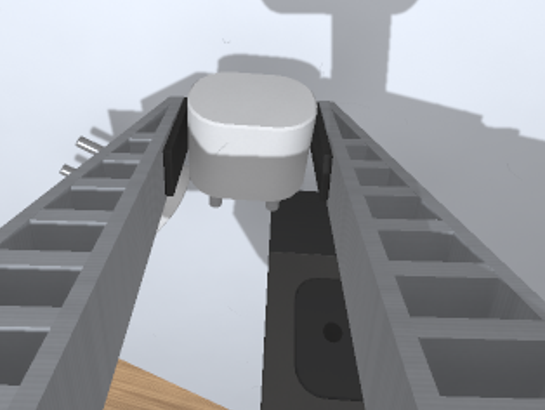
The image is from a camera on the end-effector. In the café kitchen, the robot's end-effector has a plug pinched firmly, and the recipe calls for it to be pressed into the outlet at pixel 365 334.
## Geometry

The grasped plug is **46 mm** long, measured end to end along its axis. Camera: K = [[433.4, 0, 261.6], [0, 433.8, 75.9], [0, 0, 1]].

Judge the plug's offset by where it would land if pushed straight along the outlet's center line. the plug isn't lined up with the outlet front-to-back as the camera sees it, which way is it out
back, away from the camera

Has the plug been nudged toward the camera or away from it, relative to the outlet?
Away from it

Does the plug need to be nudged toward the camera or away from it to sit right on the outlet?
Toward it

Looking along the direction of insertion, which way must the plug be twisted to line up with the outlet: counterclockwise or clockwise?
clockwise

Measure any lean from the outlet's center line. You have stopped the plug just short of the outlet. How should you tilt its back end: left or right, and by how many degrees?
Left, 3.6°

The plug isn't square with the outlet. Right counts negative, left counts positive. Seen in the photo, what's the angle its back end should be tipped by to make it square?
3.6°

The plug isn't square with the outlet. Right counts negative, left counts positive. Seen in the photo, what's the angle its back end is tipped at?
-3.6°

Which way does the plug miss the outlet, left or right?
left

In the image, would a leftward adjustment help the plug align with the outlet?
No

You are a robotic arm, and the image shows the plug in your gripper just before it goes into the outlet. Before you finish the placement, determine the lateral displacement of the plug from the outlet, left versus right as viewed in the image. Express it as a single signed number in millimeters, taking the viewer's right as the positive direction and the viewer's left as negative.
-41.8 mm
